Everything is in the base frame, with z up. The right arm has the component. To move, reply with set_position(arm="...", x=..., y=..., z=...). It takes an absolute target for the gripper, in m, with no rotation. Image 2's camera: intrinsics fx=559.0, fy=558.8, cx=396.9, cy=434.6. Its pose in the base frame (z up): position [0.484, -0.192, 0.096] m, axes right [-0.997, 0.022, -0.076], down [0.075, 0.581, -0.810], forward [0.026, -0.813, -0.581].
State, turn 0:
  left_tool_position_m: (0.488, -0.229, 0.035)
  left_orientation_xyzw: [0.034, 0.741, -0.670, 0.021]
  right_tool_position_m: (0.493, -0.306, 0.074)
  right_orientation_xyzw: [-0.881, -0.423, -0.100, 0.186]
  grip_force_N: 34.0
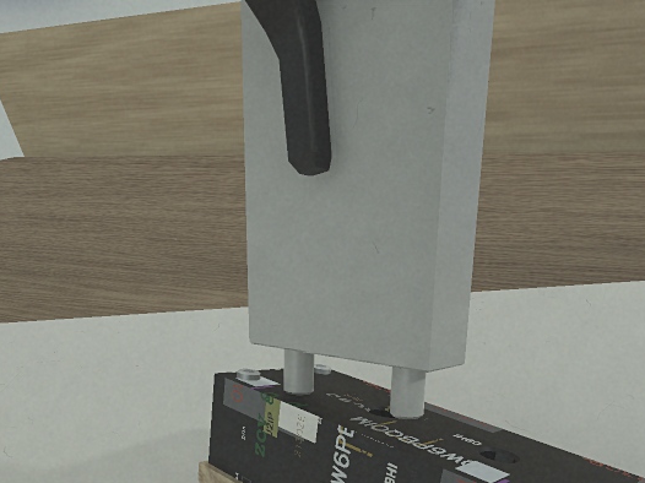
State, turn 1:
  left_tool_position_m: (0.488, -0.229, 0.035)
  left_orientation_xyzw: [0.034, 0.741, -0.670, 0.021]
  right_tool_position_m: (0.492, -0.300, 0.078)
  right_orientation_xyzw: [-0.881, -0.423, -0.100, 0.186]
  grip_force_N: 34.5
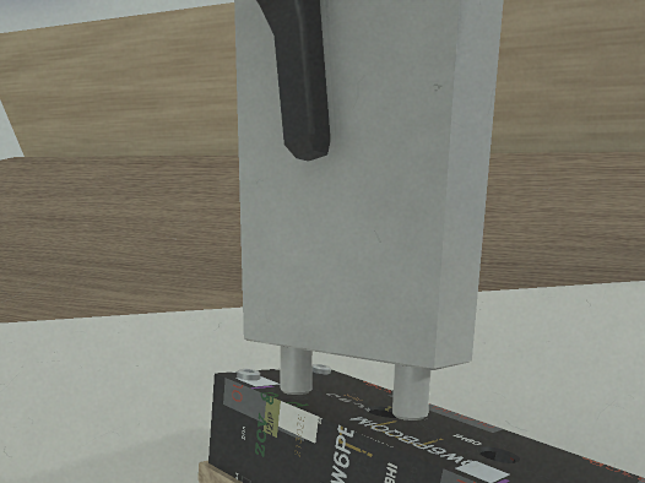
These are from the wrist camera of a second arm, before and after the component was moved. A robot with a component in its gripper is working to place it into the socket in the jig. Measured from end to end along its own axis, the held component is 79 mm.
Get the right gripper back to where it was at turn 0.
set_position(arm="right", x=0.493, y=-0.306, z=0.074)
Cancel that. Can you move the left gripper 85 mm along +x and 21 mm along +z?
set_position(arm="left", x=0.573, y=-0.229, z=0.056)
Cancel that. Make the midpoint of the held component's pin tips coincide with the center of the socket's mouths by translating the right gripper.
set_position(arm="right", x=0.475, y=-0.301, z=0.069)
